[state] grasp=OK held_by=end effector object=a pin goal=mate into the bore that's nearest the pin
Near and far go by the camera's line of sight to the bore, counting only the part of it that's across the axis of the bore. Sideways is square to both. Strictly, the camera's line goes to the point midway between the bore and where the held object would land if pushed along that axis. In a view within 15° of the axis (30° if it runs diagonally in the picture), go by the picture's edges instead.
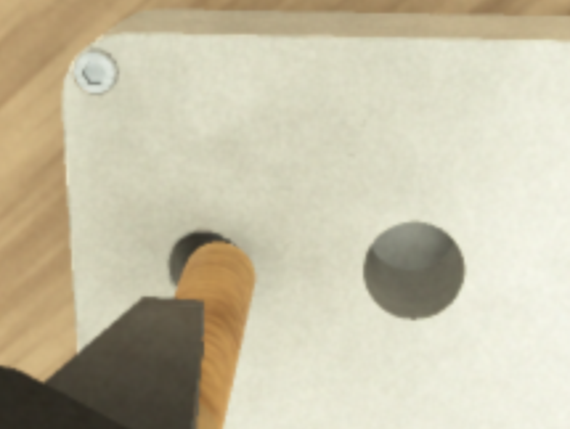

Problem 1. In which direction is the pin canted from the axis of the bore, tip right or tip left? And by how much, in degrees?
1° left
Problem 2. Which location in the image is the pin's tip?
[220, 277]
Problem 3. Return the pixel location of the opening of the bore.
[204, 267]
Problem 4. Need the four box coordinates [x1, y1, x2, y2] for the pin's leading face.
[184, 242, 255, 310]
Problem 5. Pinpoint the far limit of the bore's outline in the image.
[192, 299]
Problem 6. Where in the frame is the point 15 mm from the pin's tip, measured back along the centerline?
[211, 306]
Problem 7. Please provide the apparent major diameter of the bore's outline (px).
73
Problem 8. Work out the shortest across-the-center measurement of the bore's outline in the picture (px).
69
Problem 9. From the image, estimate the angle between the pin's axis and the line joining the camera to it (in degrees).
17
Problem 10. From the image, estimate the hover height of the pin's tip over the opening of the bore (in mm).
5
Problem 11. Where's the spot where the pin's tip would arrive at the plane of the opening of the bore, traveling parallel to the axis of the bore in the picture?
[223, 268]
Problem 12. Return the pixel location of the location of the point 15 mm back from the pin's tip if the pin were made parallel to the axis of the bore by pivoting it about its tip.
[208, 306]
